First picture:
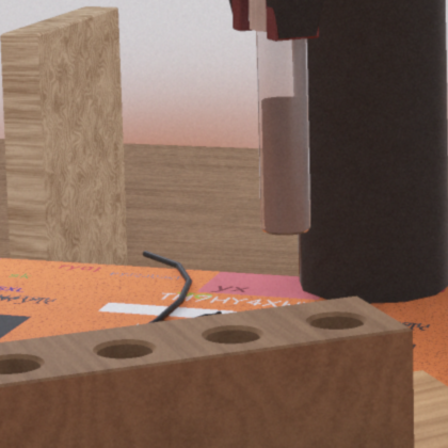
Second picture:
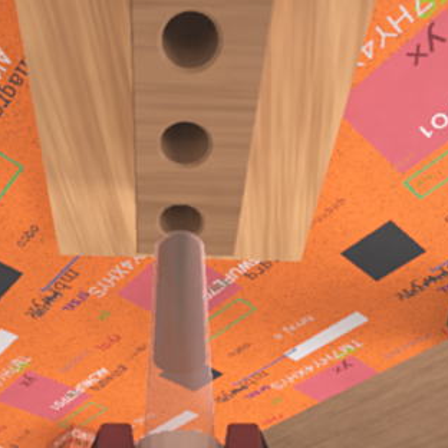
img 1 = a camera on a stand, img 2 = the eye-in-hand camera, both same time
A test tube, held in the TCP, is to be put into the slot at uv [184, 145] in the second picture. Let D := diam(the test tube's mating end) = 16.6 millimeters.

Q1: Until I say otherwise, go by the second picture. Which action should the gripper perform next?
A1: Shift the test tube 2.1 mm right and 19.4 mm to the near side. Then guide it straight in.
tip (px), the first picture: (285, 229)
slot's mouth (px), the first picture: (232, 334)
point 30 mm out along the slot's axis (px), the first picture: (230, 246)
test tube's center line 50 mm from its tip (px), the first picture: (282, 81)
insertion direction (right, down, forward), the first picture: [0.03, 0.99, 0.15]
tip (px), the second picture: (179, 246)
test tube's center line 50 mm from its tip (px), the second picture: (179, 379)
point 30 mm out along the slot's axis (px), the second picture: (185, 194)
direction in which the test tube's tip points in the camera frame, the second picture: [0.00, -0.64, 0.77]
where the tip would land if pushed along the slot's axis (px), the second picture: (179, 187)
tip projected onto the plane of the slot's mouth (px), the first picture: (287, 328)
